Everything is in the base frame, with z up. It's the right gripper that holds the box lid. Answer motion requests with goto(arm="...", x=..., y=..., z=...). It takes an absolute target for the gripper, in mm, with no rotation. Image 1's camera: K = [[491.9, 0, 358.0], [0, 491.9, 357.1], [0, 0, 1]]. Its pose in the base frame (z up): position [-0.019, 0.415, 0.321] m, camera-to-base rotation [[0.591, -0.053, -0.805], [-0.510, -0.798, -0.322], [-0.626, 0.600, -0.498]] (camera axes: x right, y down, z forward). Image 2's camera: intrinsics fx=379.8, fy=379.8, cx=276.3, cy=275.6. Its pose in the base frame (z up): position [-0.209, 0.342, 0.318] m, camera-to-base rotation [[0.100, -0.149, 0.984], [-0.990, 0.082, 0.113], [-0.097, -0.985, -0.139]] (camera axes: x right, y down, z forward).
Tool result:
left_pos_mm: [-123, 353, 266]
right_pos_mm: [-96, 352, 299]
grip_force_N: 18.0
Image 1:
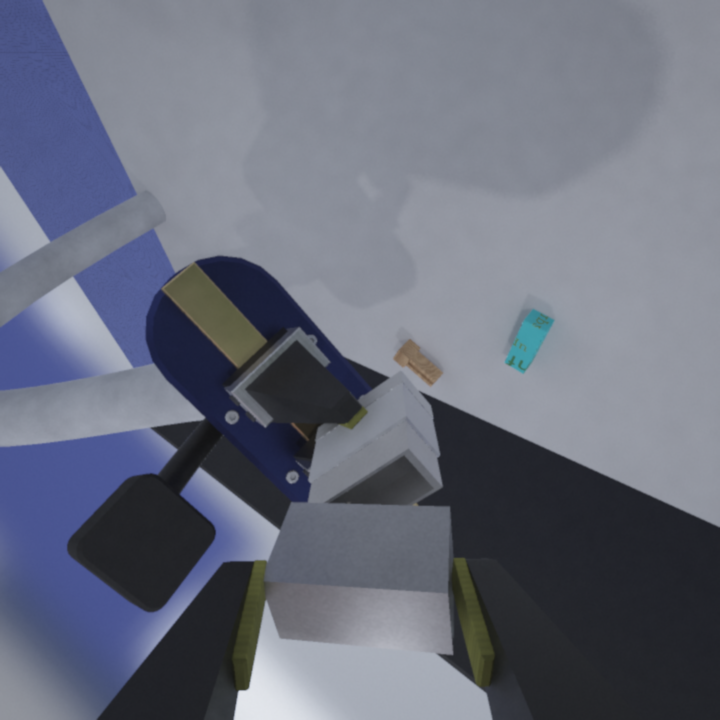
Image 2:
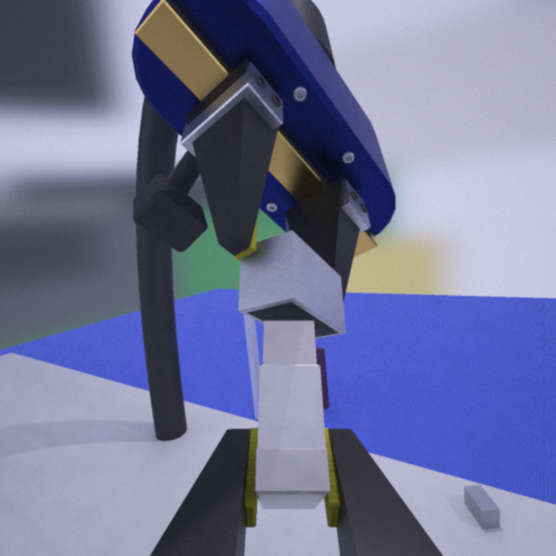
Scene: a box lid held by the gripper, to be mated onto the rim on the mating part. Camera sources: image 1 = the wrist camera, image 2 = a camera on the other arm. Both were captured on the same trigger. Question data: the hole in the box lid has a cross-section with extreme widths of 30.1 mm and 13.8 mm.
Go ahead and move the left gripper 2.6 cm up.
goto(arm="left", x=-123, y=353, z=292)
